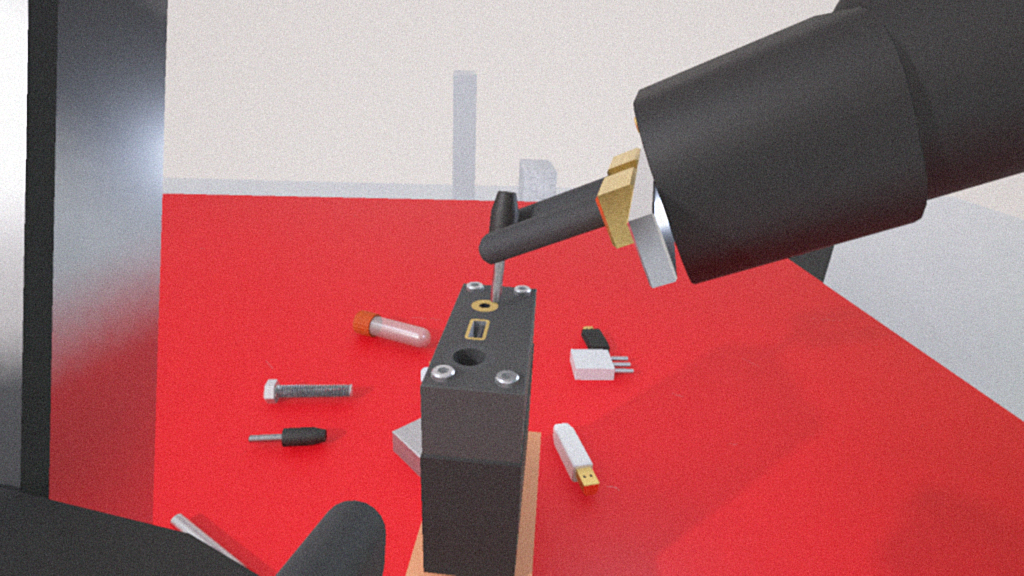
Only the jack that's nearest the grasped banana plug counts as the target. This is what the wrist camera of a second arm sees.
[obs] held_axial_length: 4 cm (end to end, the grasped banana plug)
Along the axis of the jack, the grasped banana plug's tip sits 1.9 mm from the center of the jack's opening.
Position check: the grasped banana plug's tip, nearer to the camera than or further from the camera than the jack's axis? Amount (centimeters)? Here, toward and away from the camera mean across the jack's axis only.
0.09 cm nearer
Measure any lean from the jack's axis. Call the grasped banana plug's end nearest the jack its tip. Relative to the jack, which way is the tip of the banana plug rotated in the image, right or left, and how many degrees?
Left, 4.1 degrees
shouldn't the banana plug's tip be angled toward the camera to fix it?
no
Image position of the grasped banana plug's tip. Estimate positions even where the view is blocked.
[495, 302]
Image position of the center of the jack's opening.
[484, 305]
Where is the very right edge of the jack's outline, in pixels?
[490, 305]
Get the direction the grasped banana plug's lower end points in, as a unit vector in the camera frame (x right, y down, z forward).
[-0.11, 0.96, 0.25]
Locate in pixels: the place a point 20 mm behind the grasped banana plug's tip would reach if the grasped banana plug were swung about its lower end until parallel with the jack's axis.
[497, 250]
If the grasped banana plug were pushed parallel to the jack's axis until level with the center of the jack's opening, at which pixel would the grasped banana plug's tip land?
[495, 307]
